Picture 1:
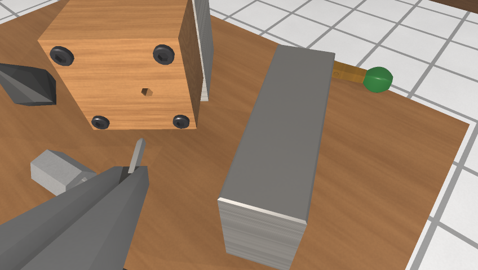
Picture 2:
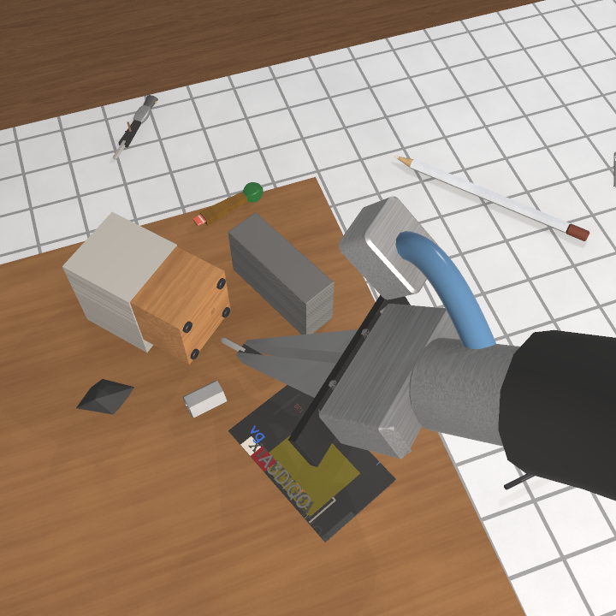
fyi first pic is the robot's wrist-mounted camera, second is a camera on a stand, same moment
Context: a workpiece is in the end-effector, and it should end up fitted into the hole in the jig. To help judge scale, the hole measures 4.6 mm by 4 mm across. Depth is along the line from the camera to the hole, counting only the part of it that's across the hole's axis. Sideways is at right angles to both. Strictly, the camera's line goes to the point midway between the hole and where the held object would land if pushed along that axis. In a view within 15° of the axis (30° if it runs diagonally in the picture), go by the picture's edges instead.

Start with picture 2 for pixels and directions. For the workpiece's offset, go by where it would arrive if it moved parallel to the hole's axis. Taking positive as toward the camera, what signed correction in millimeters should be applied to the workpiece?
+15.0 mm
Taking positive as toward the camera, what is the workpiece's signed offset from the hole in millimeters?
-15.0 mm
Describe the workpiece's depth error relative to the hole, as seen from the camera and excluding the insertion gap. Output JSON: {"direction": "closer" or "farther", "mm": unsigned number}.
{"direction": "farther", "mm": 15.0}
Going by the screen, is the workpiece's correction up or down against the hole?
The correction is up on the screen.
